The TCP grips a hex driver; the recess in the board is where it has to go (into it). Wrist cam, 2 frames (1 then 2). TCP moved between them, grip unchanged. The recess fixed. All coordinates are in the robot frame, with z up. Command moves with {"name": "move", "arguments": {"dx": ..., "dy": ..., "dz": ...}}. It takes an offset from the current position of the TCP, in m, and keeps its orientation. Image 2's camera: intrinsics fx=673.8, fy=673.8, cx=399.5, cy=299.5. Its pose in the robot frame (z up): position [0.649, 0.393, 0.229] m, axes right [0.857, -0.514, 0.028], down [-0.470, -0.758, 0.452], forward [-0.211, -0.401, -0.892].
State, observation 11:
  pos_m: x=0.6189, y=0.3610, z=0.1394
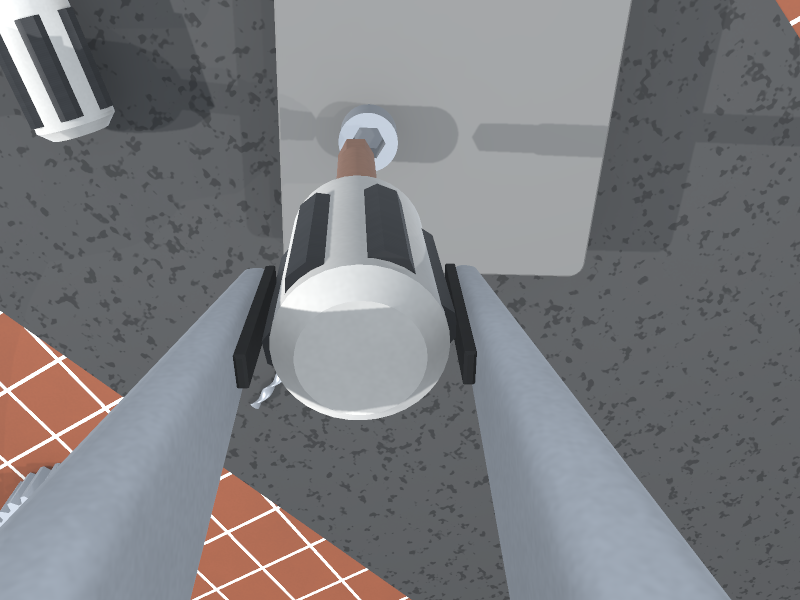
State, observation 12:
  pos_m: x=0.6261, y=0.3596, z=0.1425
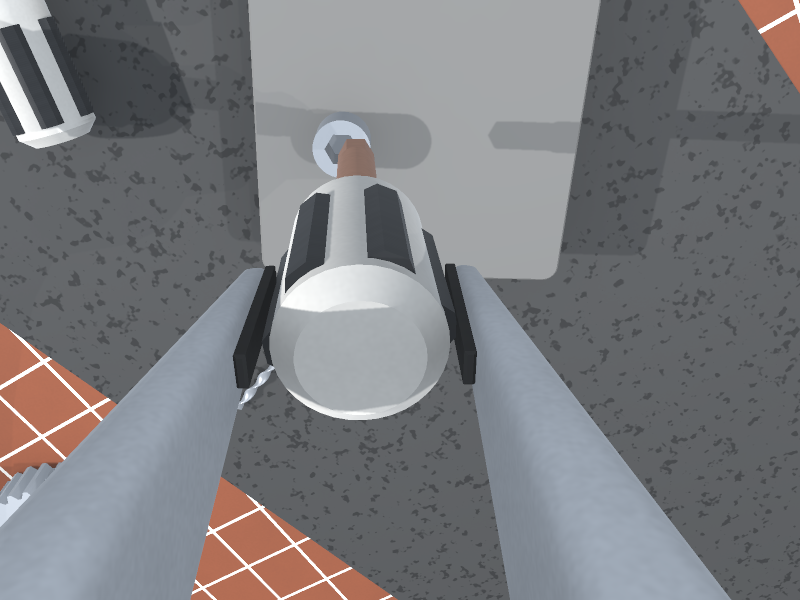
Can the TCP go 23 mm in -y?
{"name": "move", "arguments": {"dx": 0.0000, "dy": -0.0230, "dz": 0.0000}}
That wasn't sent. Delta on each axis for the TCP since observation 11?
x=0.0072, y=-0.0014, z=0.0031
